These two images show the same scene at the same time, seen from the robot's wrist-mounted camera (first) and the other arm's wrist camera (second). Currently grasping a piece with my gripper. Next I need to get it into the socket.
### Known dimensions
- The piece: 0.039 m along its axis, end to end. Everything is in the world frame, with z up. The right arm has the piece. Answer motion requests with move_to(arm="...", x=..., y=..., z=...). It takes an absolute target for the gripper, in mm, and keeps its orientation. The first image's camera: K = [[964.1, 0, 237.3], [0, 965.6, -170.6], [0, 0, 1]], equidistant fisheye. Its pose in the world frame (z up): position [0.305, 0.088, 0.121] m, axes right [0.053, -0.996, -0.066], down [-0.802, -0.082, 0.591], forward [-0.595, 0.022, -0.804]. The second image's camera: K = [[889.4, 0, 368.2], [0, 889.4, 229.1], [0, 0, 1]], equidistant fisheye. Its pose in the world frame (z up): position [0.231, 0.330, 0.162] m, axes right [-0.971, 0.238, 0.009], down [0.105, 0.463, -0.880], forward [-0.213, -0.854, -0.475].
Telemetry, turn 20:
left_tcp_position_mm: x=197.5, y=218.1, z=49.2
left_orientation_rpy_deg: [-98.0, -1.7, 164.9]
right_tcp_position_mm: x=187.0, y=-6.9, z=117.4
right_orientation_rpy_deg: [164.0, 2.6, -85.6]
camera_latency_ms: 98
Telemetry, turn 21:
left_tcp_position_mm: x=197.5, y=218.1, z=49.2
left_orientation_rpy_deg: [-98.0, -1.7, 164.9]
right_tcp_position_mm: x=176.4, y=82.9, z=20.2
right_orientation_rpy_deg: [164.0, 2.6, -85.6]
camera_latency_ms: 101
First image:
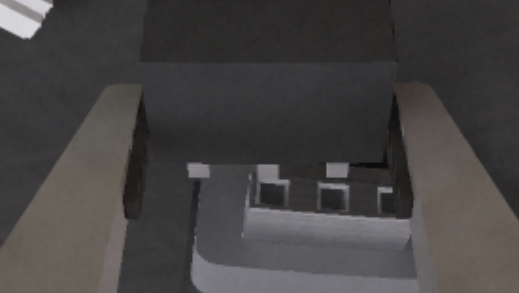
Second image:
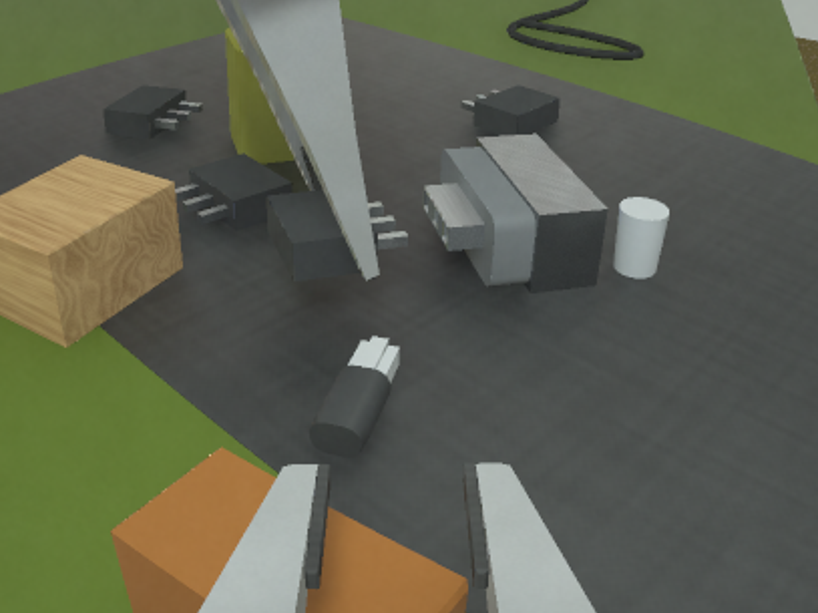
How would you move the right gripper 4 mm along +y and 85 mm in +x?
move_to(arm="right", x=261.4, y=86.9, z=20.2)
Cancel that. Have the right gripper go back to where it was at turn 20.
move_to(arm="right", x=187.0, y=-6.9, z=117.4)
